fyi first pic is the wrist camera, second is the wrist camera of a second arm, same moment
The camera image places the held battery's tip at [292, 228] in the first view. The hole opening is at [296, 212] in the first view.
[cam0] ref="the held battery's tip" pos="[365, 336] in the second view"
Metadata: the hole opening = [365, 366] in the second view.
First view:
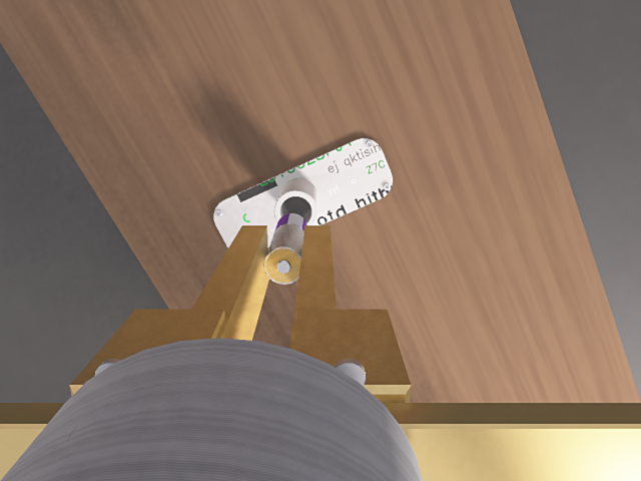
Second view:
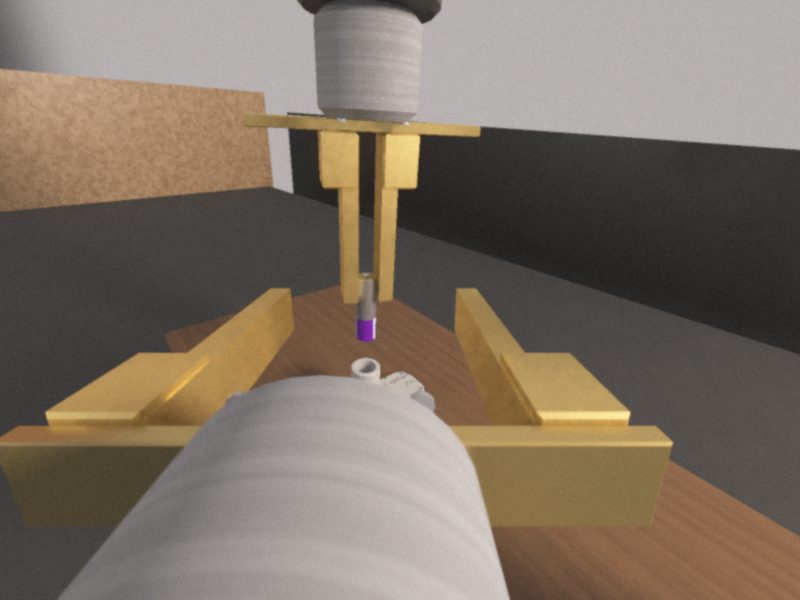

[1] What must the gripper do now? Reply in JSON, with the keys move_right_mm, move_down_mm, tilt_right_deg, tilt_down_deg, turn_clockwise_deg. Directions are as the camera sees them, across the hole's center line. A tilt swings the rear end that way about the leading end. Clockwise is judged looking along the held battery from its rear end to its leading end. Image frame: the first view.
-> {"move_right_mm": 0.5, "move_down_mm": -0.7, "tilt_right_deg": 0, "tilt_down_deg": 0, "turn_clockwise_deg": 0}

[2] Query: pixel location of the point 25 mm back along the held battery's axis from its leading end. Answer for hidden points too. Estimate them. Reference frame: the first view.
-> [288, 244]

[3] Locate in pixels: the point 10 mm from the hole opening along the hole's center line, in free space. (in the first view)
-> [295, 216]

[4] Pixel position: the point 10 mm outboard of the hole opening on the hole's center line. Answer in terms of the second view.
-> [365, 356]

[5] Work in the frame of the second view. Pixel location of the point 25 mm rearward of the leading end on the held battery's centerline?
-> [366, 307]

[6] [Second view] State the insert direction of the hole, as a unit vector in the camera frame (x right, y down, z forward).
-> [-0.05, 0.89, 0.46]

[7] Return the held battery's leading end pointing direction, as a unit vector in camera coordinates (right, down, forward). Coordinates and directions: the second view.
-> [-0.05, 0.89, 0.46]

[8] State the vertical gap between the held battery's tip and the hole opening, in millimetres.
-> 28.5

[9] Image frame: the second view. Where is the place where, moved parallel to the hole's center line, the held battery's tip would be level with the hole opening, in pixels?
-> [365, 367]

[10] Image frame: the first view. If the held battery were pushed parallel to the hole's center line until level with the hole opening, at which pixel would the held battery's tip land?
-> [295, 213]
